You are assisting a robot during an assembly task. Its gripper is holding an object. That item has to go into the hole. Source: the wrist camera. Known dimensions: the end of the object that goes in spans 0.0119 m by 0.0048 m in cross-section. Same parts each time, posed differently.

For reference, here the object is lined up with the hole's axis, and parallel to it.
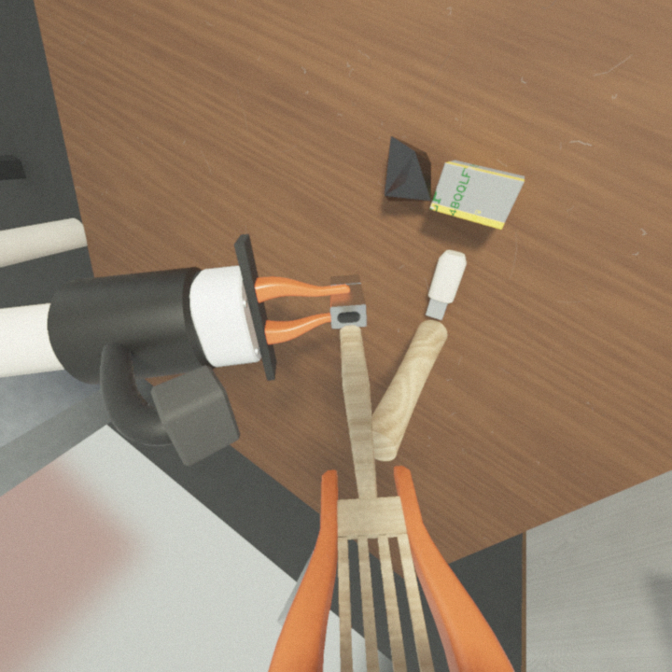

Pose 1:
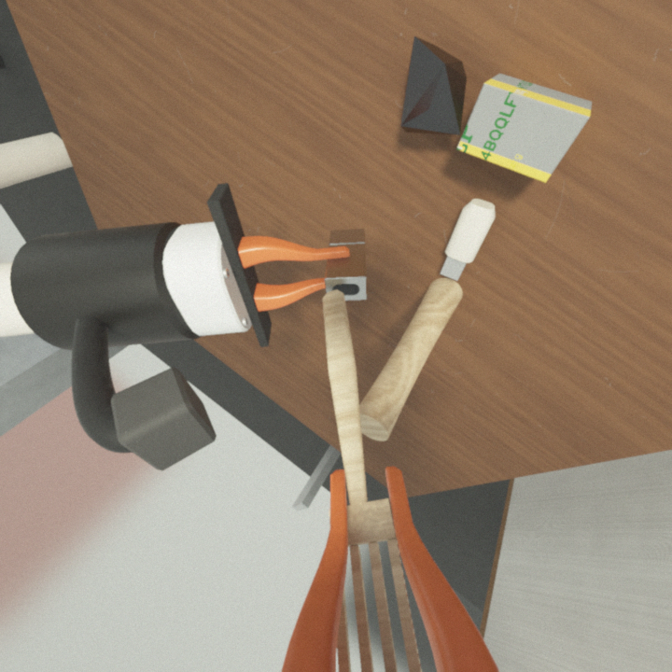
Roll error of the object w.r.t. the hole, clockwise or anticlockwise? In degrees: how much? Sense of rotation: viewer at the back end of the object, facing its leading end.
anticlockwise, 11 degrees
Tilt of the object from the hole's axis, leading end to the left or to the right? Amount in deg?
left, 7 degrees
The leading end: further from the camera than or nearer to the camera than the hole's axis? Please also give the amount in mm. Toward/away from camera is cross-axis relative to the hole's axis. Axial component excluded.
further, 1 mm
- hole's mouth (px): [346, 289]

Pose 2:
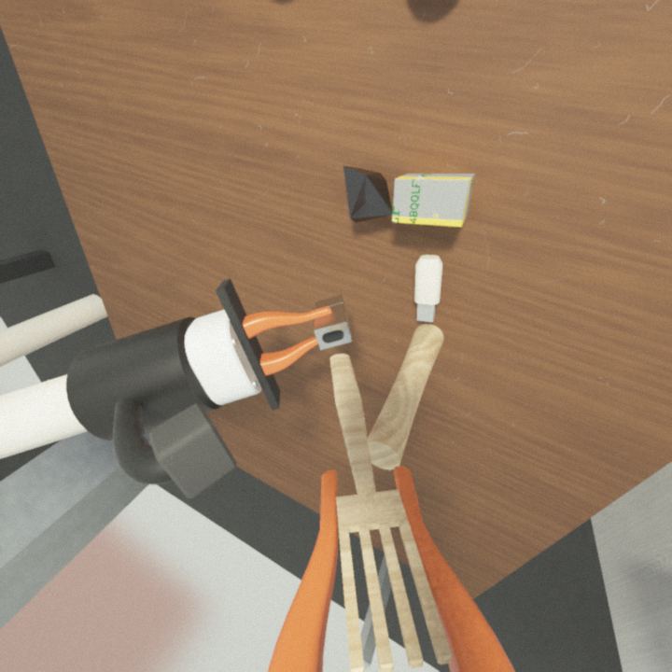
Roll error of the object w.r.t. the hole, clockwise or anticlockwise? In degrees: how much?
clockwise, 11 degrees
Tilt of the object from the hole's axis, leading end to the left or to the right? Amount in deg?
left, 2 degrees
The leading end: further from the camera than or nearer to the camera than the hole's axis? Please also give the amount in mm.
further, 5 mm
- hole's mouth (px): [333, 336]

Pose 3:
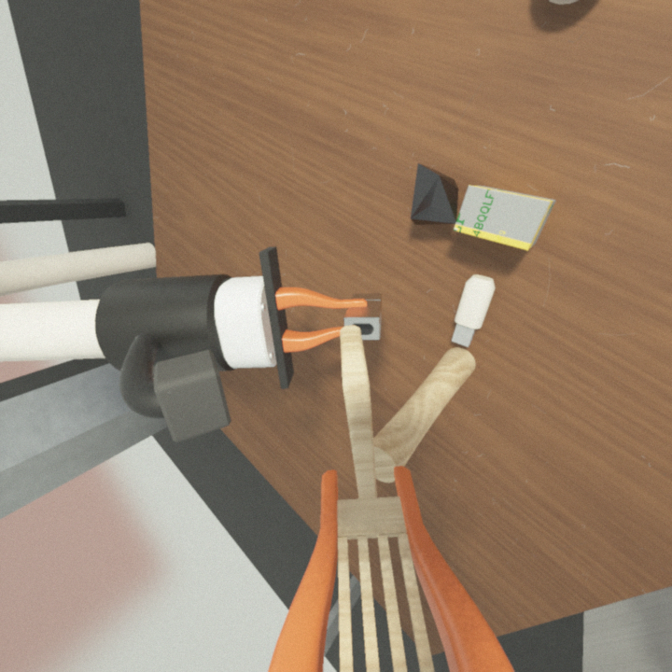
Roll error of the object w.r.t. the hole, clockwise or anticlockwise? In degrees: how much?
0 degrees
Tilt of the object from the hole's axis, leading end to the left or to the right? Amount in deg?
left, 11 degrees
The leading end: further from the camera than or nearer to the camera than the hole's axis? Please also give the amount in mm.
nearer, 4 mm
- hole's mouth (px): [361, 329]

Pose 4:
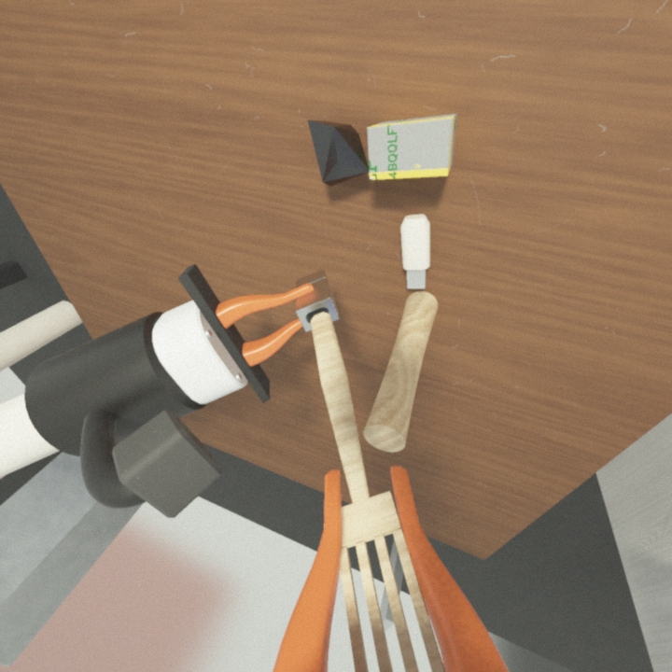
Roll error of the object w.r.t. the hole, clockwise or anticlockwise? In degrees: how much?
clockwise, 1 degree
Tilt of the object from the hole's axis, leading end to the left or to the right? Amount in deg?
left, 2 degrees
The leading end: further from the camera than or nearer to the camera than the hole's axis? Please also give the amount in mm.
nearer, 3 mm
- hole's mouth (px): [317, 315]

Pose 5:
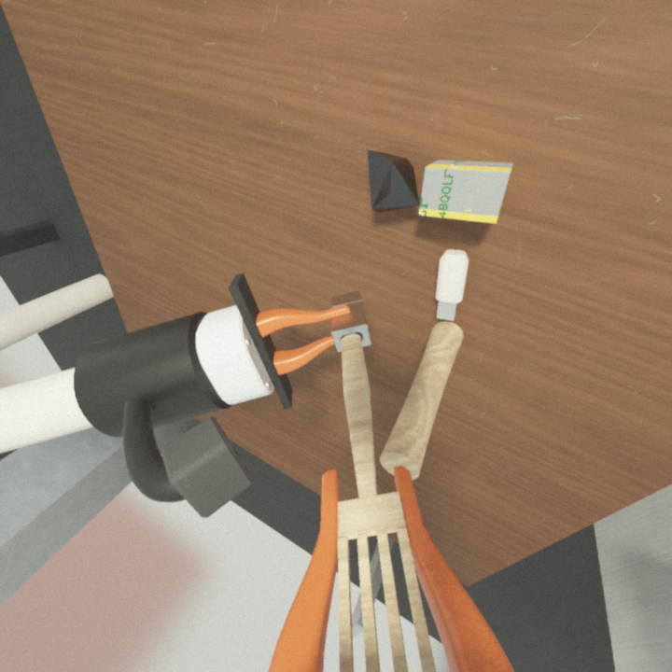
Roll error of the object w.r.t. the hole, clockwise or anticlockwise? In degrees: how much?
0 degrees
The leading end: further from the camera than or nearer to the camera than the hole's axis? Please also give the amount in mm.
nearer, 5 mm
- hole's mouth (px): [351, 339]

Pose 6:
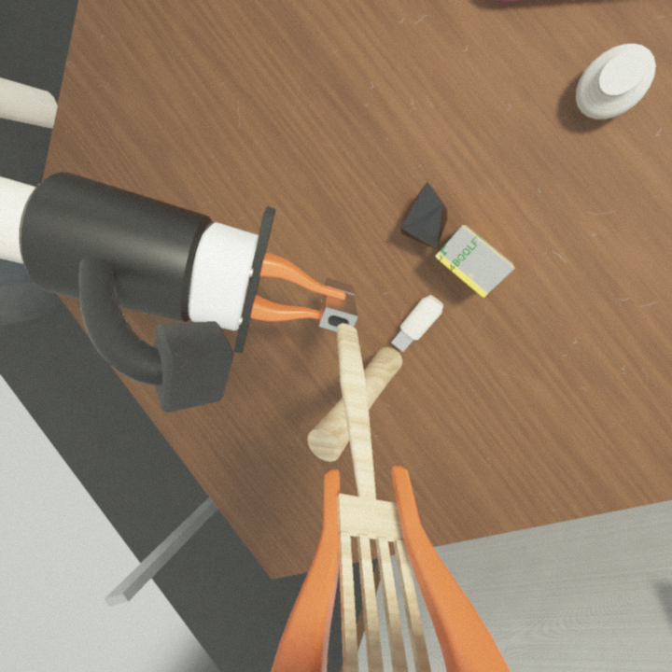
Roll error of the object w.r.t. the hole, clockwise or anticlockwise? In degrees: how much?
anticlockwise, 1 degree
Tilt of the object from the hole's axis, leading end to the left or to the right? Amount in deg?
left, 1 degree
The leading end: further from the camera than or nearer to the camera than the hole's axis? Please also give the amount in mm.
nearer, 8 mm
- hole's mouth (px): [338, 322]
